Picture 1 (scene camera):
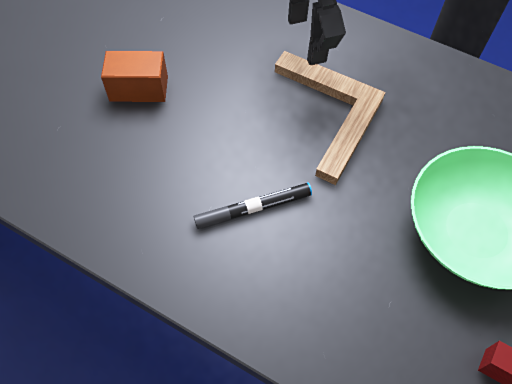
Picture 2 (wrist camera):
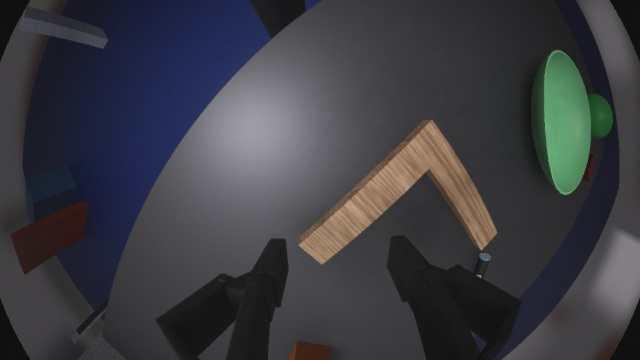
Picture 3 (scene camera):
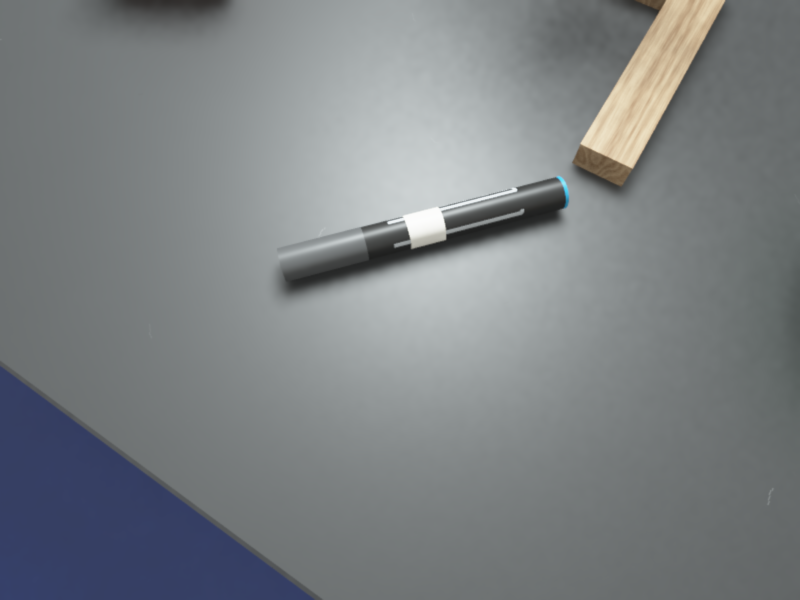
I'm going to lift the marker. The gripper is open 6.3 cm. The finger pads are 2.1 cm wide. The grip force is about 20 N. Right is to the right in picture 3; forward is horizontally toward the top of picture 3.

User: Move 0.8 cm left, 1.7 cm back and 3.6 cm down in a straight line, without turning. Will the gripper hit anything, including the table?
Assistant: No.
